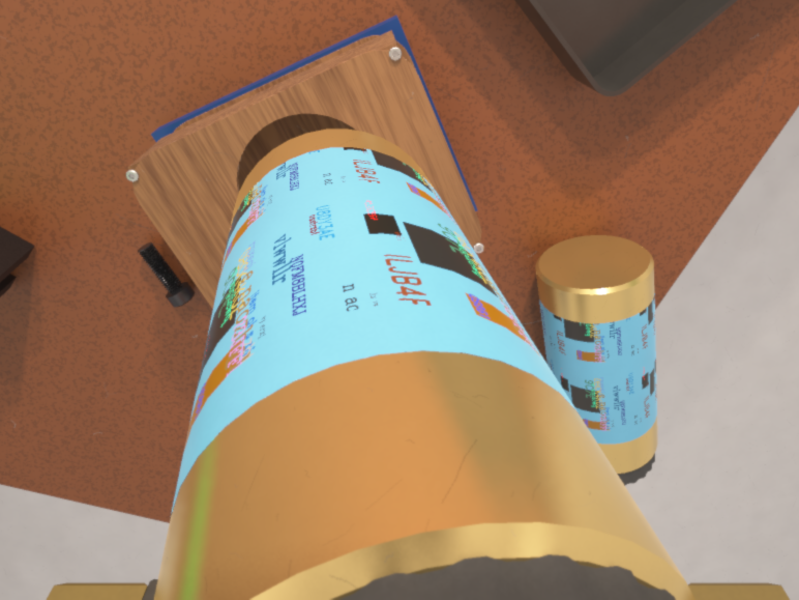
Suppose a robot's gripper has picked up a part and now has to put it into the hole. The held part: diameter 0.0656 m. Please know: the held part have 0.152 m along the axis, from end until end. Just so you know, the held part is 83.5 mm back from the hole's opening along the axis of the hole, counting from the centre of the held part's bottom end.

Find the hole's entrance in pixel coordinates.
x=311, y=186
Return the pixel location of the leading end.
x=337, y=226
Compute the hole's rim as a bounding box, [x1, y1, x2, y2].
[237, 113, 384, 251]
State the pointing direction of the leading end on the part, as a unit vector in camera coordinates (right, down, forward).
[-0.18, -0.42, 0.89]
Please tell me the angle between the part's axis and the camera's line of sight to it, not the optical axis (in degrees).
25
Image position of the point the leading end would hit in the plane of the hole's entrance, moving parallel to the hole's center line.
x=346, y=150
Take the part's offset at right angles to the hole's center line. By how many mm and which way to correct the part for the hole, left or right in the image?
13 mm left
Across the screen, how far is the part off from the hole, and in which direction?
13 mm to the right
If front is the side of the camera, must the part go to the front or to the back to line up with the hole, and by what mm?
To the back, 21 mm.
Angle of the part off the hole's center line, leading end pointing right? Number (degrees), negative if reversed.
-7
